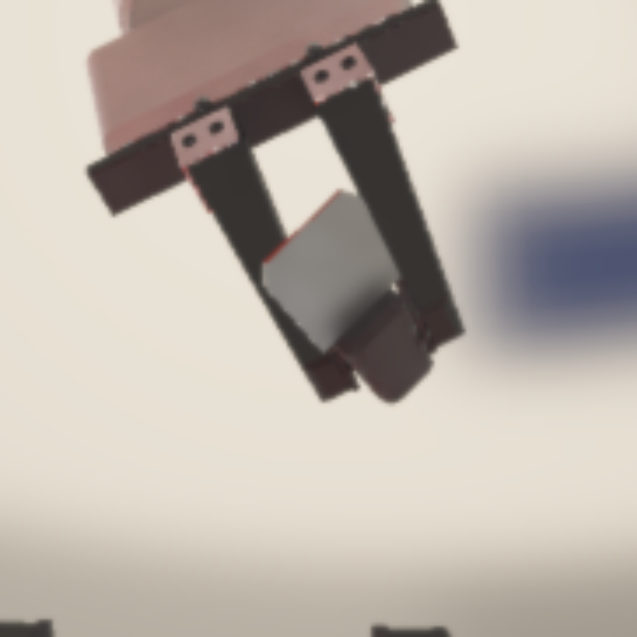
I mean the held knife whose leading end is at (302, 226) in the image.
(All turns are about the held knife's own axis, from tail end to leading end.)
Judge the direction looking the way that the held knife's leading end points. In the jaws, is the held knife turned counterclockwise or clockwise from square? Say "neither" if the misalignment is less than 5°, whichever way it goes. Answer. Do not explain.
clockwise
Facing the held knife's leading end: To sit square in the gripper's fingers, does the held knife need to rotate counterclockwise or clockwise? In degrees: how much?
19.0° clockwise
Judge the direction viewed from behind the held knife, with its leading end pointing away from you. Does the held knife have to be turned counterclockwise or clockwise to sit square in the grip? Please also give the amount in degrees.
19.0° counterclockwise
